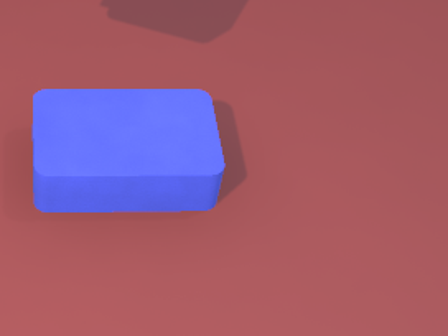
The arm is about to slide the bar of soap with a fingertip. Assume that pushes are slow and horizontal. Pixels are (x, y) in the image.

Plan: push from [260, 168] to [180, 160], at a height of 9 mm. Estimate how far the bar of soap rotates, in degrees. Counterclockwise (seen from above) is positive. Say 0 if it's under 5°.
0

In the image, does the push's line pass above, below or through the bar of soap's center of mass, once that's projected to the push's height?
Through it

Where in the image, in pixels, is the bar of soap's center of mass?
[124, 149]

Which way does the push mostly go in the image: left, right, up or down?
left
